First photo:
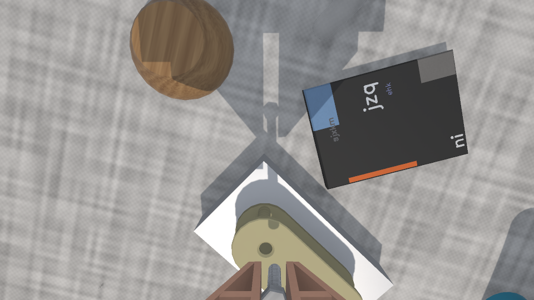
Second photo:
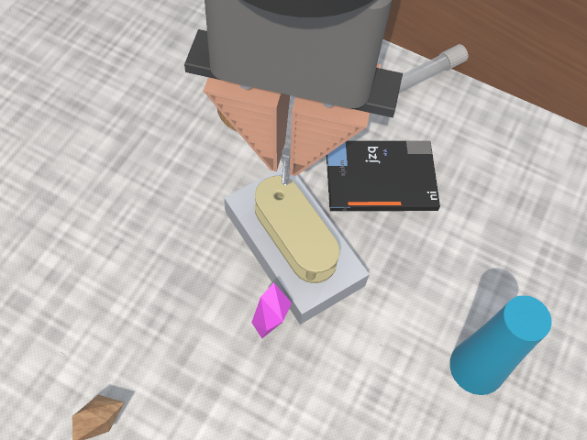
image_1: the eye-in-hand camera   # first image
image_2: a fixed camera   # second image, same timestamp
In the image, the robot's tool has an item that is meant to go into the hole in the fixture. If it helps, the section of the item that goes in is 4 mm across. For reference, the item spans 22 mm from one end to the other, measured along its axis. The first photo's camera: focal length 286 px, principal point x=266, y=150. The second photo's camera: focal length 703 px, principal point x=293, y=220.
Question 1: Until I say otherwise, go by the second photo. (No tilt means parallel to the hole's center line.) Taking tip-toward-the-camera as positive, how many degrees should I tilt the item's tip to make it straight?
-13 degrees
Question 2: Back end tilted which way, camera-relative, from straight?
Away from the camera.
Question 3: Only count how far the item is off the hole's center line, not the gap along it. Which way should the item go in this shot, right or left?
It should go left.
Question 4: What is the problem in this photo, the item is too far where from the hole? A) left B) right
B
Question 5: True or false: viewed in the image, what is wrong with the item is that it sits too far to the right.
True
